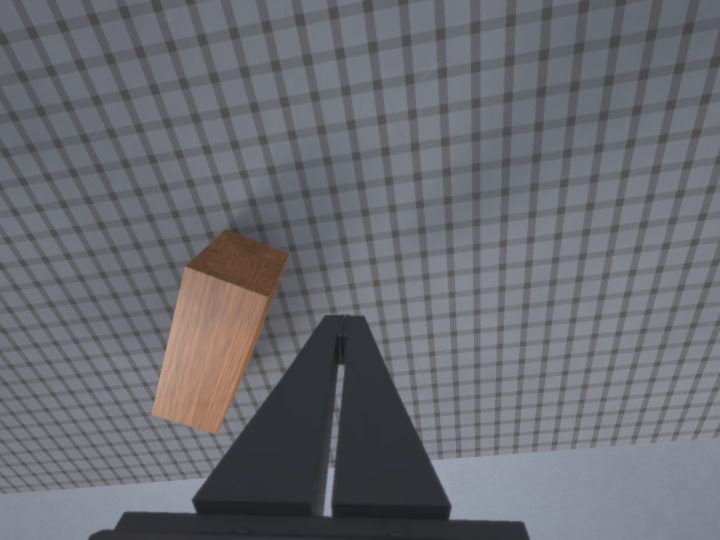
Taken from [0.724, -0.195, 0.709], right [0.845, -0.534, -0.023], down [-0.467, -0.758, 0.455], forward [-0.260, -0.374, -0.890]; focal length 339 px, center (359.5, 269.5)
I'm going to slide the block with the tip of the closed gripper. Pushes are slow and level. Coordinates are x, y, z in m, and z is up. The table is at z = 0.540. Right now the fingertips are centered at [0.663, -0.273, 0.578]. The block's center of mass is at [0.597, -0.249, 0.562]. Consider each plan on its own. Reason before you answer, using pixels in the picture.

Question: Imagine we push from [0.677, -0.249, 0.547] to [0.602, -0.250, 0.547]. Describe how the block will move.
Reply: Center of mass: [221, 333]
Path: [345, 250] to [238, 314]
Looking along the push, its line passes 0.001 m left of the center of mass.
The fingertip meets that side 57° from head-on, so it slides along it, and the force ends up right of the center of mass.
That turns it counterclockwise.
Answer: It slides, and turns counterclockwise by about 25° (seen from above).

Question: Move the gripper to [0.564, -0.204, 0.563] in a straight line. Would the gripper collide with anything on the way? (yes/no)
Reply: Path of the gripper's tip: [345, 328] to [114, 299]
Height above the table: 0.038 m to 0.023 m
After 0.027 m, a finger hits the block at [259, 318].
Answer: yes

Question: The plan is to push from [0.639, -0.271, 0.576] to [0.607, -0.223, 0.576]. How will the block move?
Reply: Center of mass: [221, 333]
Path: [303, 345] to [186, 303]
Looking along the push, its line passes 0.023 m right of the center of mass.
Pushing on the right turns it counterclockwise.
Answer: It slides, and turns counterclockwise by about 45° (seen from above).
